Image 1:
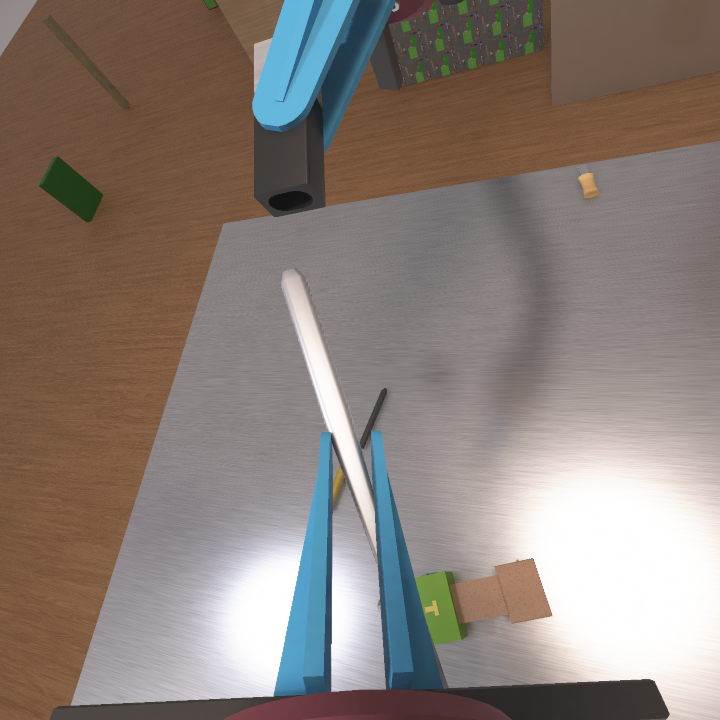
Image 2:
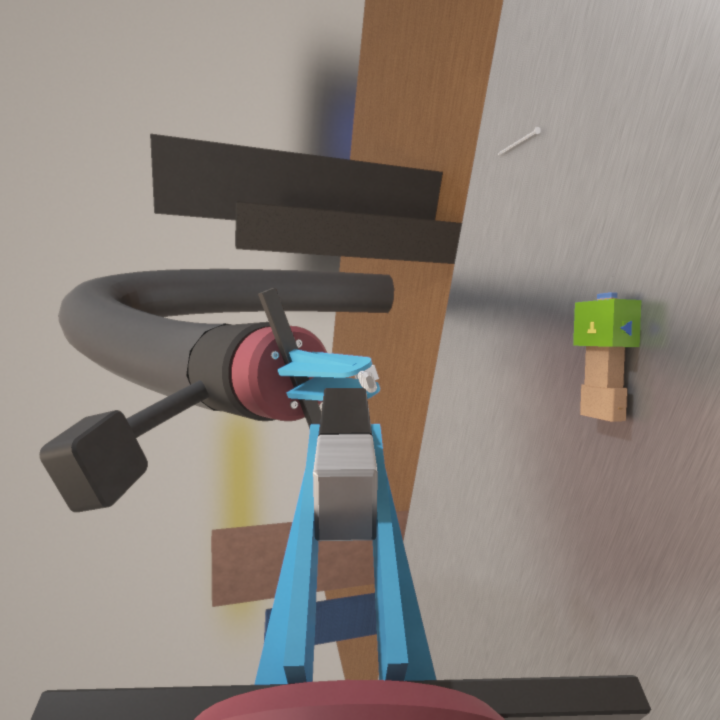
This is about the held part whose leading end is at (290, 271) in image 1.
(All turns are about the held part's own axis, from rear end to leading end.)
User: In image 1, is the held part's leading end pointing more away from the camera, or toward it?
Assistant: Away
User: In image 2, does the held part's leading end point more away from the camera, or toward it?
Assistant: Toward
